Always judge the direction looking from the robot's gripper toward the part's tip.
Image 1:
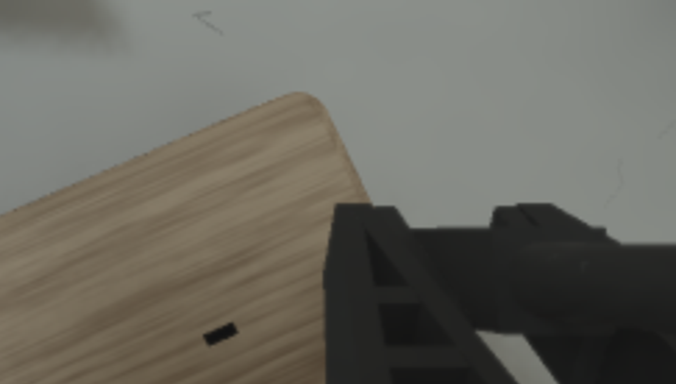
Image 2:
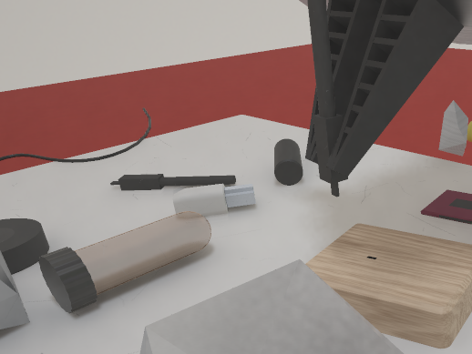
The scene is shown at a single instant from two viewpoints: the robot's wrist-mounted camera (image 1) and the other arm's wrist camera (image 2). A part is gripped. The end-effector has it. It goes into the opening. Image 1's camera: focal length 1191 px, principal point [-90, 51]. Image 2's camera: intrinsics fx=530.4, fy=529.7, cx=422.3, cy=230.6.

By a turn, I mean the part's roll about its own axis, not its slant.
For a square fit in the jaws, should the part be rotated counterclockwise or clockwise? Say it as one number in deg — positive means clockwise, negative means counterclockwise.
0

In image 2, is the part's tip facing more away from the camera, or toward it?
Away

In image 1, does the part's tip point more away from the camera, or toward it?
Away
